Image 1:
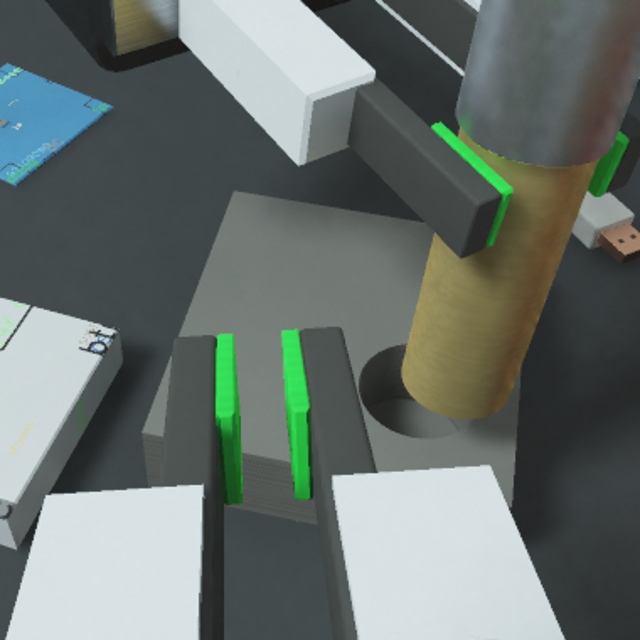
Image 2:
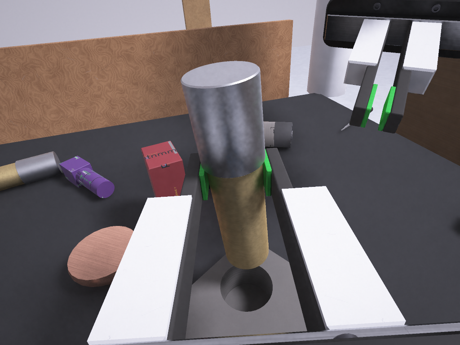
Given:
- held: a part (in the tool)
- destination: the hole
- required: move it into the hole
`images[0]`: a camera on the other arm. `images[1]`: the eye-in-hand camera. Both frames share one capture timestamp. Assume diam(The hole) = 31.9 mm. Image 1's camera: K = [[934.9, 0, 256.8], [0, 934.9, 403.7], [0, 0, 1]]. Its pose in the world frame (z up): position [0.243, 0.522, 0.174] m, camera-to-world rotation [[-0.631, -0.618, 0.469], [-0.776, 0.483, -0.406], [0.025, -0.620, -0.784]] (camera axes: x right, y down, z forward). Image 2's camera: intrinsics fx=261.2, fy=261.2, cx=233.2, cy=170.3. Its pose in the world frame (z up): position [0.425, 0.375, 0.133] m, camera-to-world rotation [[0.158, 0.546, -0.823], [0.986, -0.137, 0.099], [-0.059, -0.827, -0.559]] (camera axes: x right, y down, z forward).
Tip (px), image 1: (456,378)
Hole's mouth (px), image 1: (419,389)
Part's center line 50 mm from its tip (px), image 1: (509,203)
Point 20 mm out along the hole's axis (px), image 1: (432,337)
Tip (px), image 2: (247,249)
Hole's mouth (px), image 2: (246,285)
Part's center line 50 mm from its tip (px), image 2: (237,187)
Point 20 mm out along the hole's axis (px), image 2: (245,264)
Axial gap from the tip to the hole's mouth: 1.79 cm
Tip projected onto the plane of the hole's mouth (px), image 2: (247,268)
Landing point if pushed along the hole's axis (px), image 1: (442,423)

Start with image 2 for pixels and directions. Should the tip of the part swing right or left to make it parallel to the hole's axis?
Left

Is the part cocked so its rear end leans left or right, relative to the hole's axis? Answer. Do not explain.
Left

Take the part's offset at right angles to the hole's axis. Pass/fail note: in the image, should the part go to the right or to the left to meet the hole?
To the left

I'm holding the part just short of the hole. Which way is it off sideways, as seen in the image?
Right.

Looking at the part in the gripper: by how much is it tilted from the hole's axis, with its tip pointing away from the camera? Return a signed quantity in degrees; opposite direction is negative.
2.8

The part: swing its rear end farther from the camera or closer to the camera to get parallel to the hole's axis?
Farther

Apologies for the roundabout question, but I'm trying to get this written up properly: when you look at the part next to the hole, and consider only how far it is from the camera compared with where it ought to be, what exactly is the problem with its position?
It's too far from the camera

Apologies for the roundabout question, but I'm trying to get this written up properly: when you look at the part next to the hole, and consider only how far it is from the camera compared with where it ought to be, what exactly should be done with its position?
Move it closer to the camera

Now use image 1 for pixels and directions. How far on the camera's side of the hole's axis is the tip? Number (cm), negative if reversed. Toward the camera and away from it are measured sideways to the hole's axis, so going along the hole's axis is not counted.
0.91
